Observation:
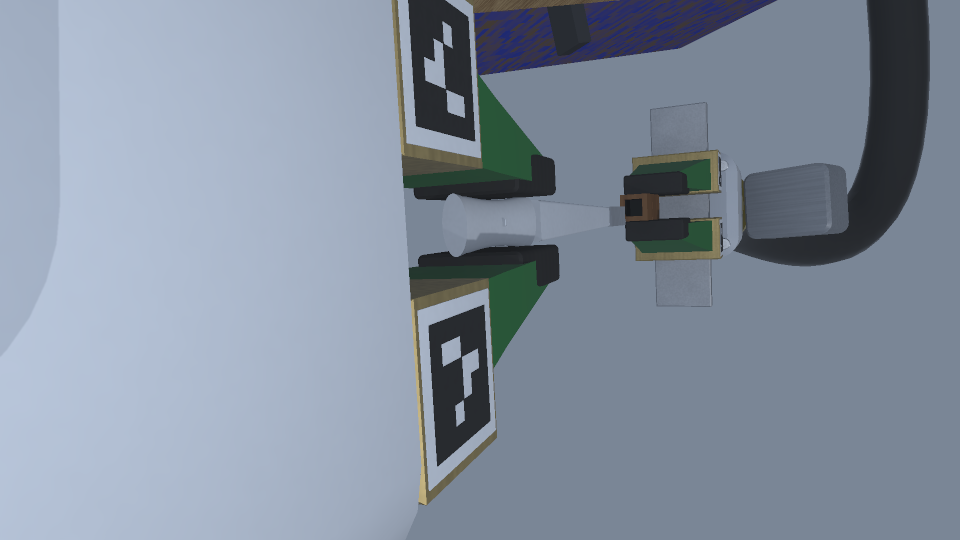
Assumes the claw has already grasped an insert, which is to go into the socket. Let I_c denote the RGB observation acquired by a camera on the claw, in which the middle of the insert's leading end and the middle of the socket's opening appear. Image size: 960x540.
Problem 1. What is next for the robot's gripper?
Tilt the insert's tail end 7° to the right, pivoting on its tip. Move the insert 2.3 mm toward the top of the picture. Then guide it straight in.
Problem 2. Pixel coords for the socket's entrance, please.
(633, 207)
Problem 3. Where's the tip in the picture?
(616, 216)
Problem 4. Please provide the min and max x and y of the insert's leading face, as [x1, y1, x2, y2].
[607, 206, 625, 225]
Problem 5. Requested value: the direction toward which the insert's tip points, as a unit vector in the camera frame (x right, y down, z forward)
[0.53, -0.09, 0.84]
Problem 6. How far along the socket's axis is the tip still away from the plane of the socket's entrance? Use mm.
Can't tell exactly when looking along the axis: roughly 14 to 34 mm. A side view would settle it.
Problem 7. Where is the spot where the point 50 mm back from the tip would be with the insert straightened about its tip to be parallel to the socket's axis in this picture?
(560, 219)
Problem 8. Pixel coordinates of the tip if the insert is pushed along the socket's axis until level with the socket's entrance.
(634, 215)
